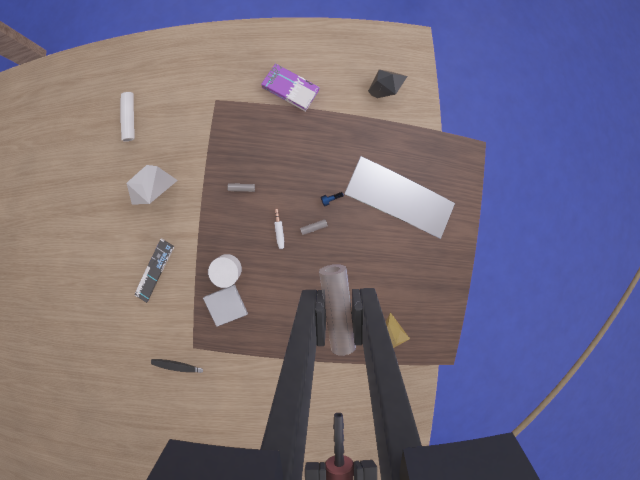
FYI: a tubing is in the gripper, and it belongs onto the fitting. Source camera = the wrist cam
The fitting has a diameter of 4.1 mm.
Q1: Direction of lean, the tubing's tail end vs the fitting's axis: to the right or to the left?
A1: Left
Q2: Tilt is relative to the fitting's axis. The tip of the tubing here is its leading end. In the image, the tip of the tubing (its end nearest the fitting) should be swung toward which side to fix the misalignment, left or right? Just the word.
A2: left
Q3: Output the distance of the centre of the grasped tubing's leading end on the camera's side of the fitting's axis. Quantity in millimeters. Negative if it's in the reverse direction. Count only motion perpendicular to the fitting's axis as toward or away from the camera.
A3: -1.0
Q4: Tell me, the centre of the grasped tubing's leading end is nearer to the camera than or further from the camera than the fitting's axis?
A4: Further
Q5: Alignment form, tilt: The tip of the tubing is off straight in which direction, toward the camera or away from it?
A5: The tip is off straight by 7° away from the camera.
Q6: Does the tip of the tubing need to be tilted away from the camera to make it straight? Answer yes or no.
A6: no
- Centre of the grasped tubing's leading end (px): x=343, y=348
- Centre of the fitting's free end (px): x=338, y=415
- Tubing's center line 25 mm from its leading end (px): x=334, y=280
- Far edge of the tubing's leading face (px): x=343, y=342
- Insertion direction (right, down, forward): [0.04, 0.99, 0.16]
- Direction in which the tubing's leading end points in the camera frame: [0.14, 0.95, 0.27]
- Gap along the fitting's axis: 27.1 mm
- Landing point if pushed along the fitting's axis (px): x=344, y=413
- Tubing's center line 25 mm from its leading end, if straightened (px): x=341, y=276
